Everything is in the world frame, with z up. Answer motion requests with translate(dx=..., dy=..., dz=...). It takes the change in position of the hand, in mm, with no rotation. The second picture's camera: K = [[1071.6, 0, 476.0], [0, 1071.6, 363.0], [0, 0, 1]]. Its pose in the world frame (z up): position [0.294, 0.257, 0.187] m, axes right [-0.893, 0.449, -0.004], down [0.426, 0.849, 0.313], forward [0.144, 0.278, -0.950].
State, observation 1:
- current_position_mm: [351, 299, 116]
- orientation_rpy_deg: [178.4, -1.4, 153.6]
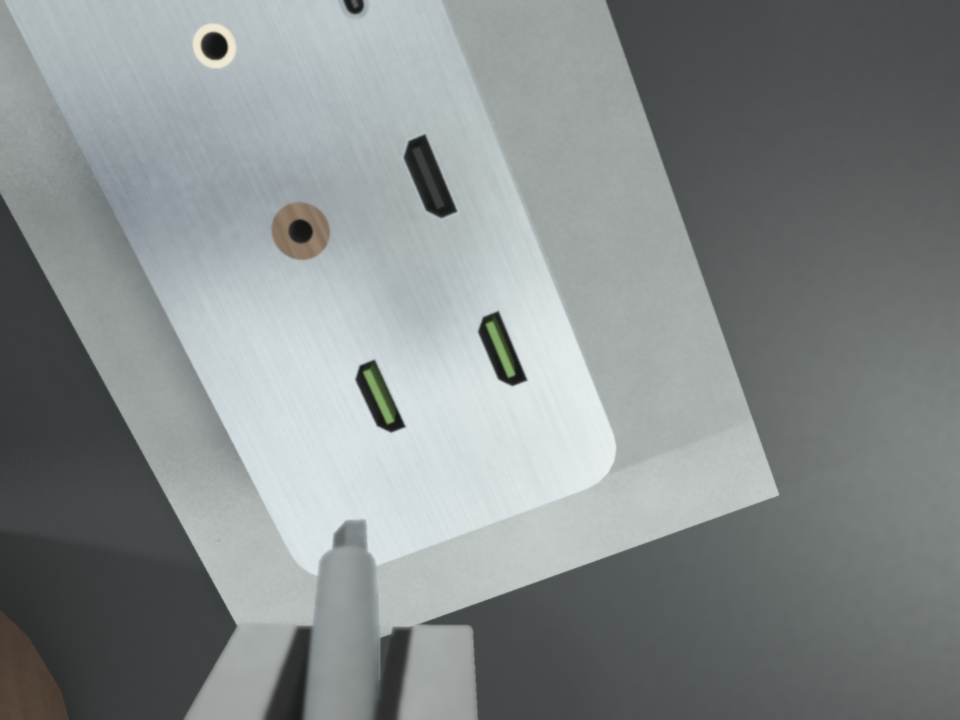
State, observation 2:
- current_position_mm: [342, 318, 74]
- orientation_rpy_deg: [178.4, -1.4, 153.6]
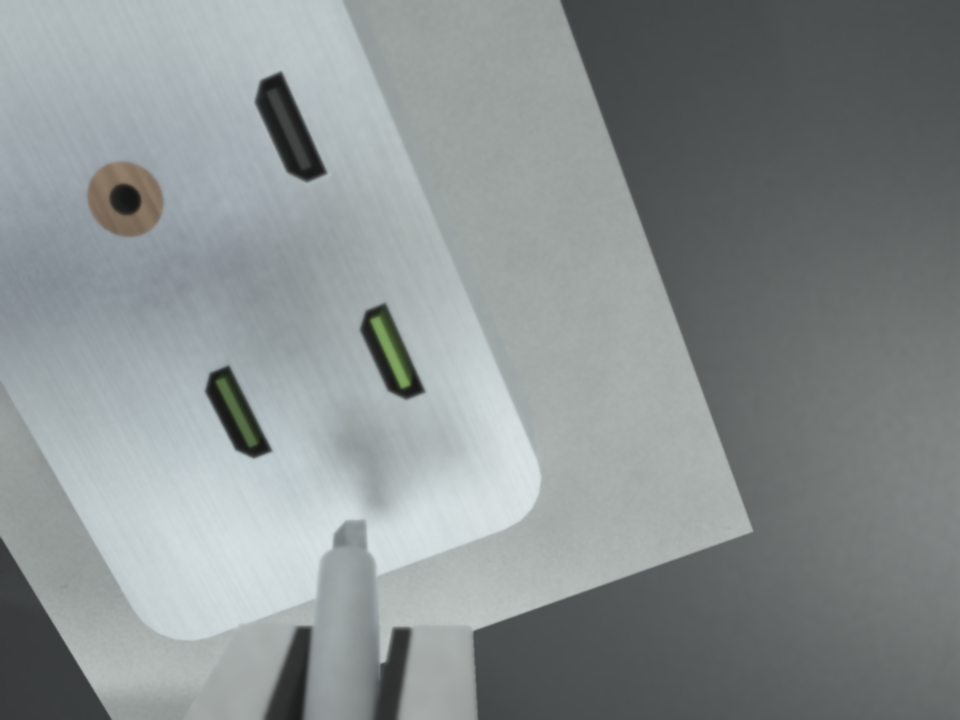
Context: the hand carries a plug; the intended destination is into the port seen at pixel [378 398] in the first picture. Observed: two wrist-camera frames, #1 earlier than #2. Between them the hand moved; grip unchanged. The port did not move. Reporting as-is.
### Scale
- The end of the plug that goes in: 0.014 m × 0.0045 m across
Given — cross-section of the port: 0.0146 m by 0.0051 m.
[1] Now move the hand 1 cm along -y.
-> translate(dx=0, dy=-10, dz=0)
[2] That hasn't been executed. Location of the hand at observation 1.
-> [351, 299, 116]
